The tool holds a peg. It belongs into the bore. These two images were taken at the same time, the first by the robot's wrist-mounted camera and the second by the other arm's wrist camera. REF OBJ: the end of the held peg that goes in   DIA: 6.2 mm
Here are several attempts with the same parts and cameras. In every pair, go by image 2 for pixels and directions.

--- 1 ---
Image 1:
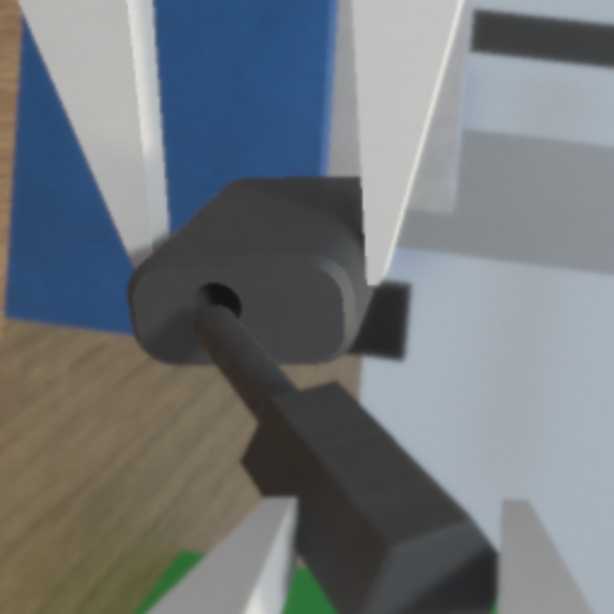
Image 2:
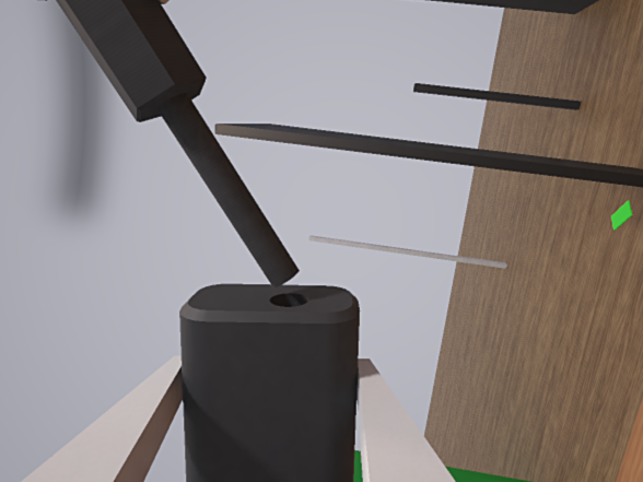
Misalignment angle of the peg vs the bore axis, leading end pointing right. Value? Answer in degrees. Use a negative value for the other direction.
31.9
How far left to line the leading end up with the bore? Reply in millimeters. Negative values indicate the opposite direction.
-0.6
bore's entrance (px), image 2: (289, 299)
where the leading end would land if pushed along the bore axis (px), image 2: (285, 297)

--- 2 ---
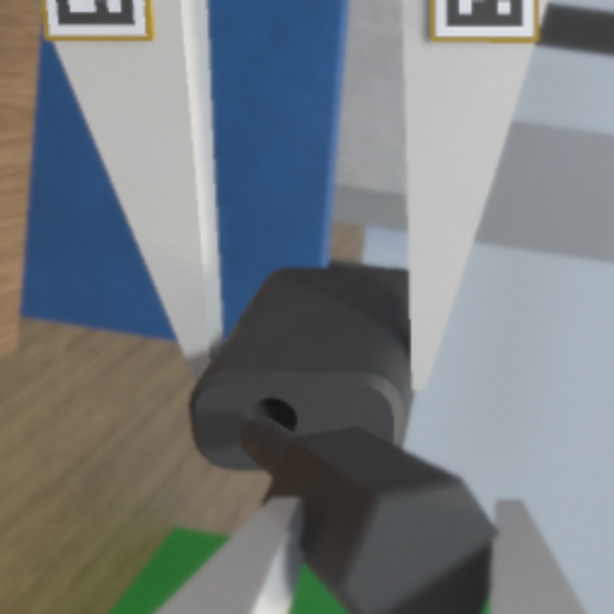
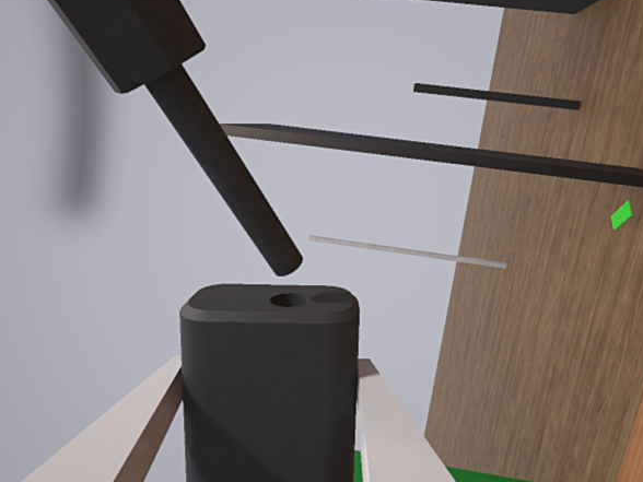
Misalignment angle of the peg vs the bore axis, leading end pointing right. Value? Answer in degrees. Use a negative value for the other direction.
28.1
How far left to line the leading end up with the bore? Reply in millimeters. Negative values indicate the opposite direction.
-0.1
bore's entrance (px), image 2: (289, 299)
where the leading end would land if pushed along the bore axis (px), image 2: (288, 302)

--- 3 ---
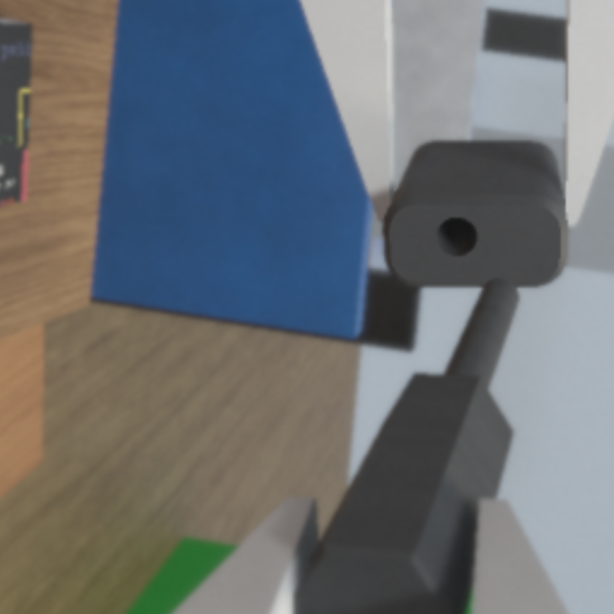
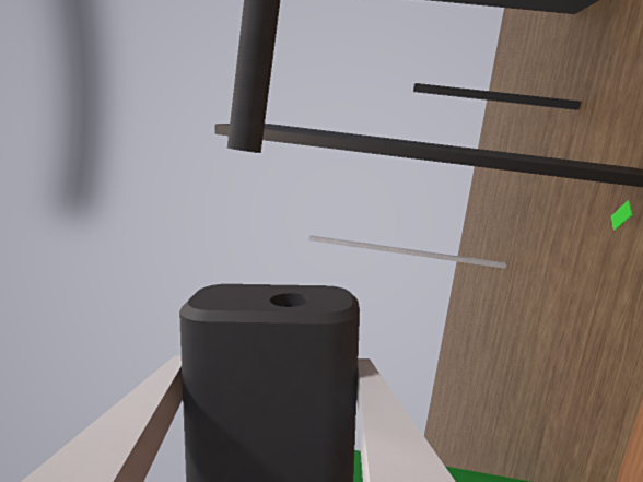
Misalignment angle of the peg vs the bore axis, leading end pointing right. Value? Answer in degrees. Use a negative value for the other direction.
-7.5
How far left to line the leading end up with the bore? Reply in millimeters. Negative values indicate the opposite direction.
-8.4
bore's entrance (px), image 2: (289, 299)
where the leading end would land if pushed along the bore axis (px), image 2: (245, 299)

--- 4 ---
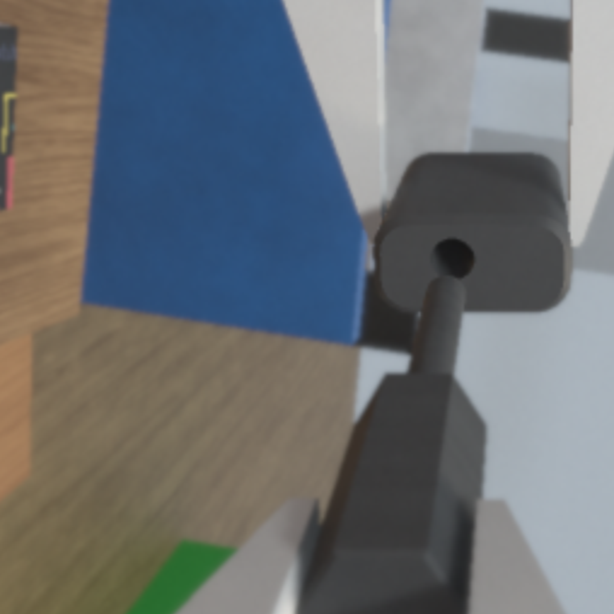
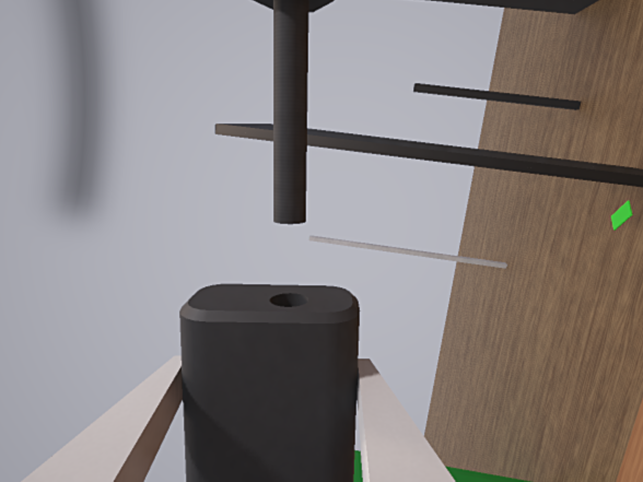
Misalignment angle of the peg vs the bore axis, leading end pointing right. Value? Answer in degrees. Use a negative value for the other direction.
0.0
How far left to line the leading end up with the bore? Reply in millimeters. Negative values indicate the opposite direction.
0.0
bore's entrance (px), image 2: (289, 299)
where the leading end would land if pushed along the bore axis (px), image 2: (289, 299)

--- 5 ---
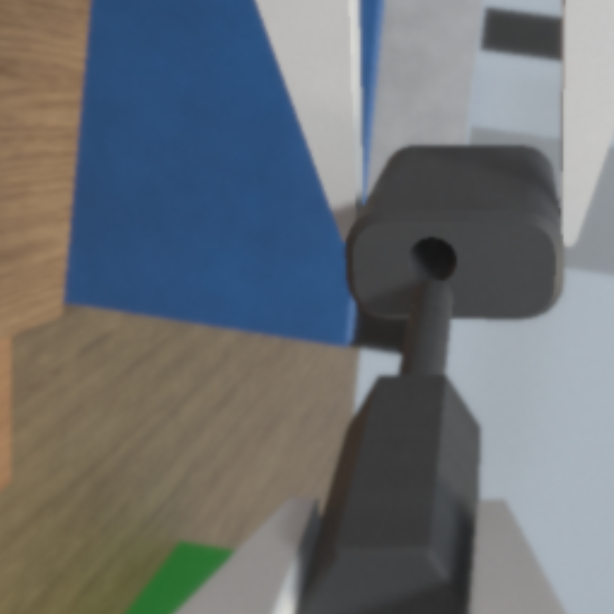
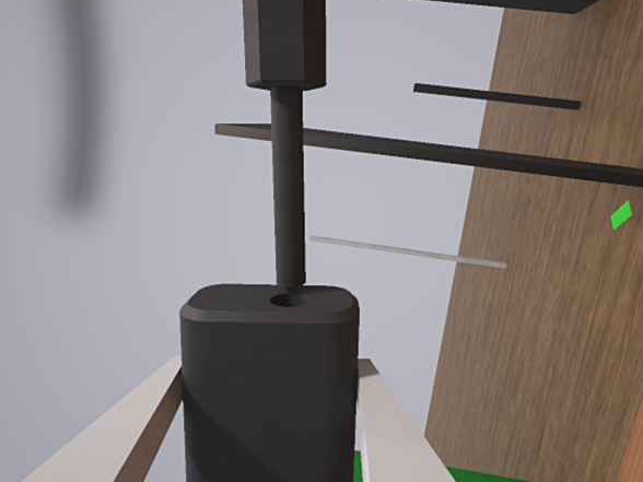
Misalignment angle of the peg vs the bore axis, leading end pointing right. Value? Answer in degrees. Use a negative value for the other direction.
1.8
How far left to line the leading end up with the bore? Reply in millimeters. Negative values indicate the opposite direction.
0.4
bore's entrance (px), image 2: (289, 299)
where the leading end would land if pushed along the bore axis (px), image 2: (291, 290)

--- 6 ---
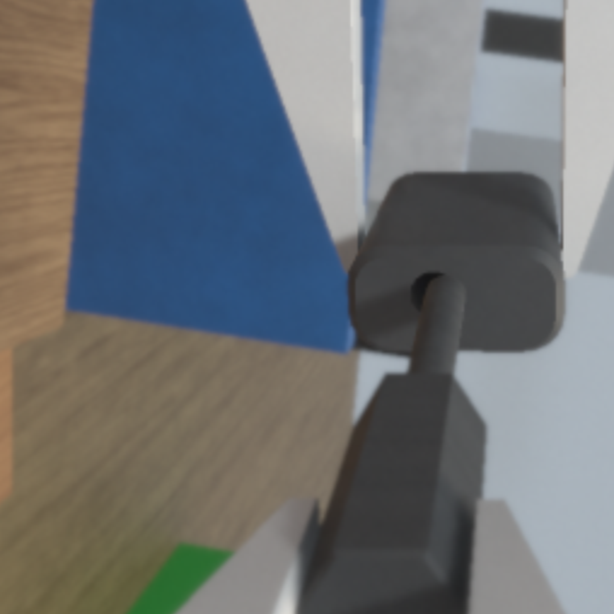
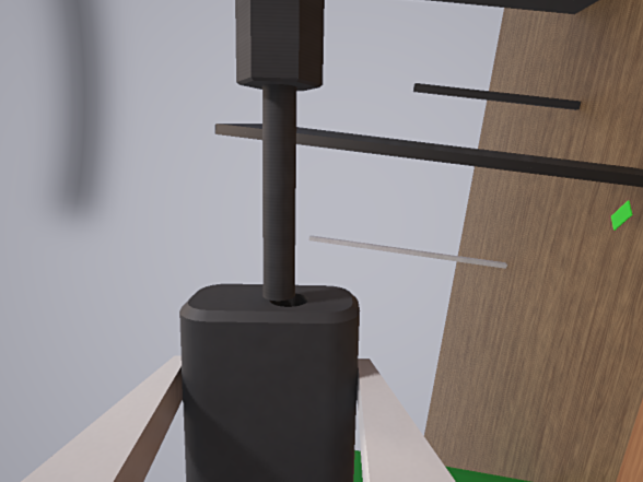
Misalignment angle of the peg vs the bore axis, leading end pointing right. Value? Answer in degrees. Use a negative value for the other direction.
0.0
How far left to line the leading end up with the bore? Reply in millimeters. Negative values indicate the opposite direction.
-2.0
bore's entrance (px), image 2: (289, 299)
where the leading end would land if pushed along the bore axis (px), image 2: (279, 300)
